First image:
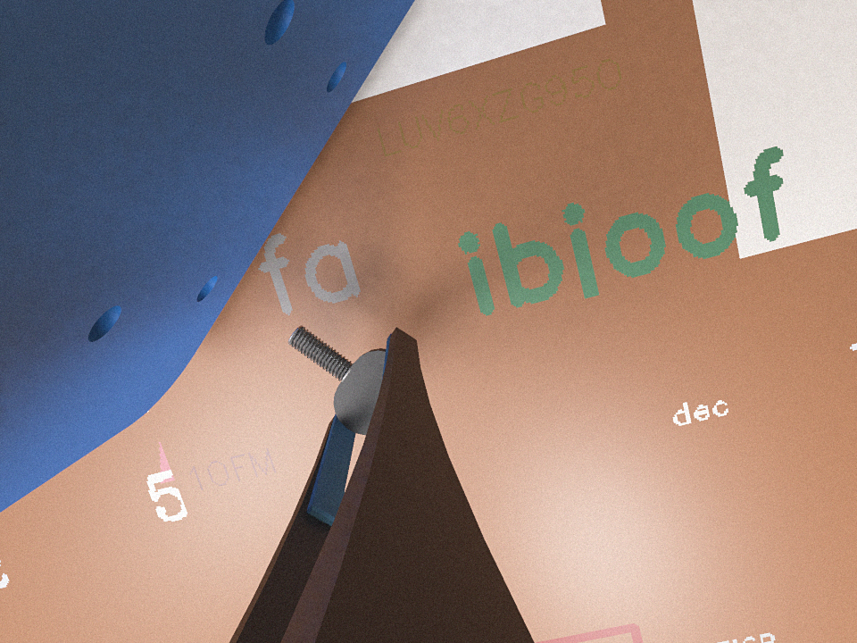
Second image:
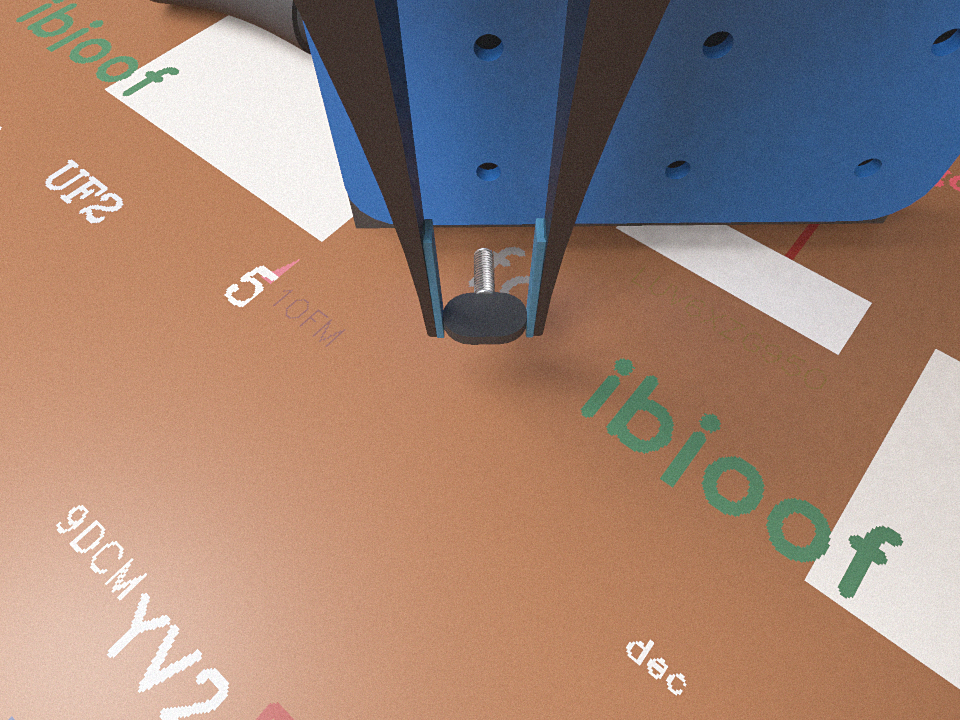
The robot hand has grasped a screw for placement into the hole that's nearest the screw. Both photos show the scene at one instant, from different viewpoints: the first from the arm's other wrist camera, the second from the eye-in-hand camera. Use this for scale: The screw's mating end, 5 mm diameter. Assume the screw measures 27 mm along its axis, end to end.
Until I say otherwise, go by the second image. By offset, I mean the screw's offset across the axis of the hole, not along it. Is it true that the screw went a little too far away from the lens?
Yes
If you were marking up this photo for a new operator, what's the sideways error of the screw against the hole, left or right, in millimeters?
Left, 1.3 mm
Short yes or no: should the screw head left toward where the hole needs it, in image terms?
No
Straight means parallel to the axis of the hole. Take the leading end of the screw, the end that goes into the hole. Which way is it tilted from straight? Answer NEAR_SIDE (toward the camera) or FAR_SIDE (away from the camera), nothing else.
FAR_SIDE
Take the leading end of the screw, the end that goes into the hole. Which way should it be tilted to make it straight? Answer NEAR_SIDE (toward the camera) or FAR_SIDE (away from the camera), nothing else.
NEAR_SIDE
